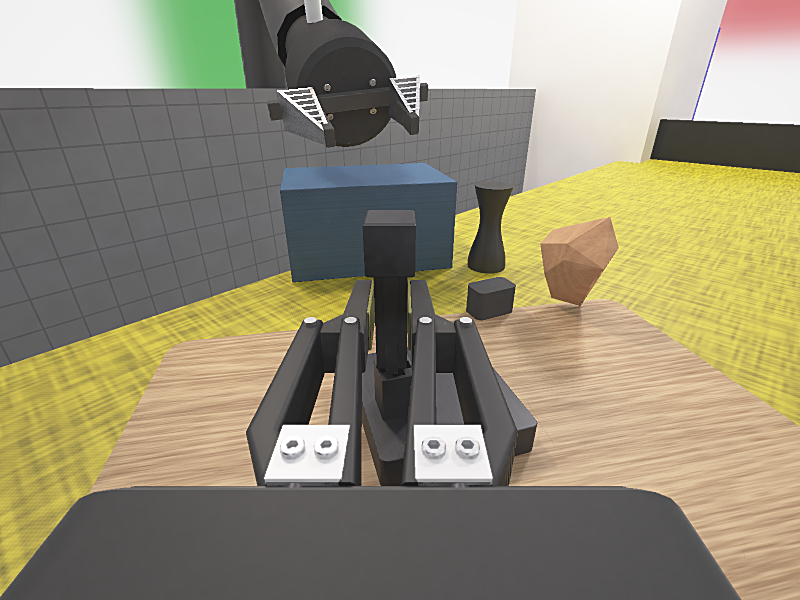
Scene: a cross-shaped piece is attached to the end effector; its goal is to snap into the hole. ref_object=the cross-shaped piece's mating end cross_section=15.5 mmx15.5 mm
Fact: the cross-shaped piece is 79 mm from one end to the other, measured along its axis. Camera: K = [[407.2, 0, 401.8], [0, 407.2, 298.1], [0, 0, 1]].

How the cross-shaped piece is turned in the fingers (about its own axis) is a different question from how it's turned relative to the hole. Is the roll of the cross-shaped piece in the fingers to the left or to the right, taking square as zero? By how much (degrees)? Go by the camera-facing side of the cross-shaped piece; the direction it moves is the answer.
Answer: 0°
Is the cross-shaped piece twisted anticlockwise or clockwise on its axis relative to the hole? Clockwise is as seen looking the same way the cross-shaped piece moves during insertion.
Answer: clockwise
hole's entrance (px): (395, 366)
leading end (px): (392, 365)
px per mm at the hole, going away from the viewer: 1.2
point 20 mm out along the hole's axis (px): (394, 333)
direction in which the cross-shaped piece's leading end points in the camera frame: [0.00, 0.89, 0.46]
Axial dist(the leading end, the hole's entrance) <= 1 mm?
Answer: yes
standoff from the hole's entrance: 0 mm
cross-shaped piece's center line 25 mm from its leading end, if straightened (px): (391, 324)
